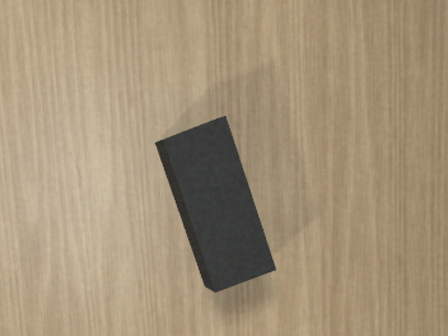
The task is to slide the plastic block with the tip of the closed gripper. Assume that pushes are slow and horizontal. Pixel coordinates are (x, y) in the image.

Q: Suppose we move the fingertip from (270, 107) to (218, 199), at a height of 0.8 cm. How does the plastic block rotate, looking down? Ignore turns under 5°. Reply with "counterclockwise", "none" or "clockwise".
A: counterclockwise
